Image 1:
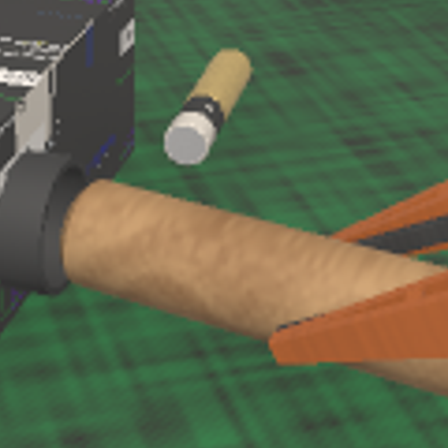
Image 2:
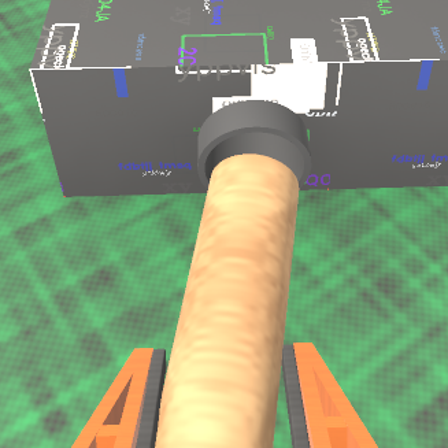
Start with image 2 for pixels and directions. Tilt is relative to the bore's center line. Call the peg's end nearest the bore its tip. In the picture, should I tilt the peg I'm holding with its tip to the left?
Yes

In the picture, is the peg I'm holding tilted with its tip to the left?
No

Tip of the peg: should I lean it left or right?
Left.
